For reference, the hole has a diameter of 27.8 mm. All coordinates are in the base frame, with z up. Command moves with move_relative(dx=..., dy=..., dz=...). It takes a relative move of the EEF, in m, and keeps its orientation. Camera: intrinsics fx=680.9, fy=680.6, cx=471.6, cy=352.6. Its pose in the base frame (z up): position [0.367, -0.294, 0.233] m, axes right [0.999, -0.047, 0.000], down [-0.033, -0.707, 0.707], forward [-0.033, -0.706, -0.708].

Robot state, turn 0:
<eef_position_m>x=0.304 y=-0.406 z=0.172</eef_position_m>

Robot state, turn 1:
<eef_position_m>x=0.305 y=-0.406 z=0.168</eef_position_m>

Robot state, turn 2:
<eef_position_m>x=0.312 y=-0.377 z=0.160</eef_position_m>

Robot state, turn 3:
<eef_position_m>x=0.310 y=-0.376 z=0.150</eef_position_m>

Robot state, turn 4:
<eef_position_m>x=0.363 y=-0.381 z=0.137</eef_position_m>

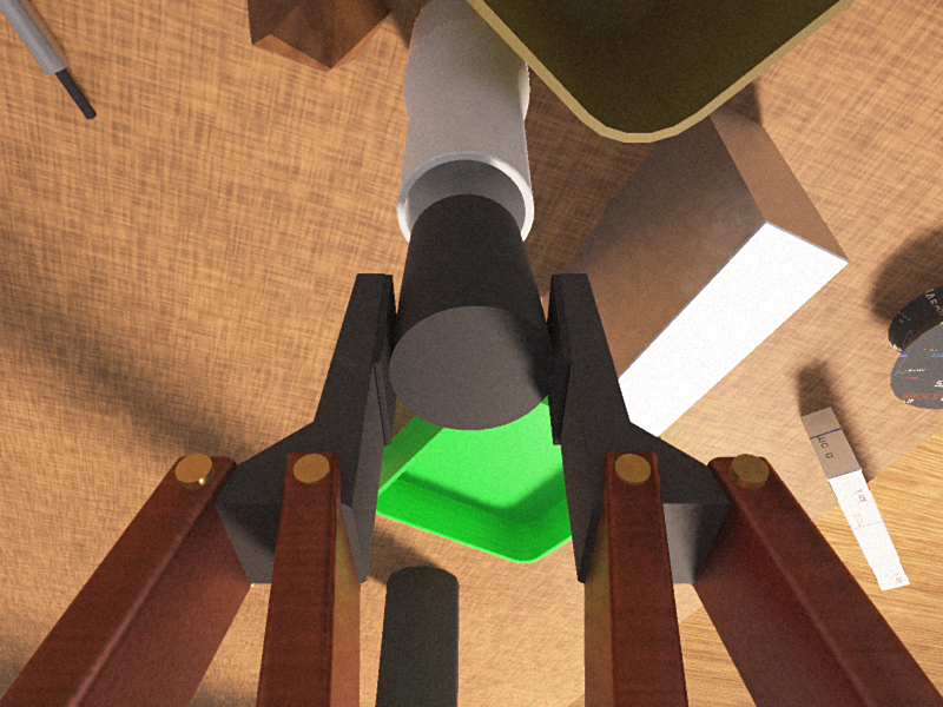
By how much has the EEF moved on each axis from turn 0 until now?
x=0.059 y=0.025 z=-0.035

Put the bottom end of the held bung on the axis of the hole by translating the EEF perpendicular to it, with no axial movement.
move_relative(dx=0.000, dy=0.002, dz=0.000)
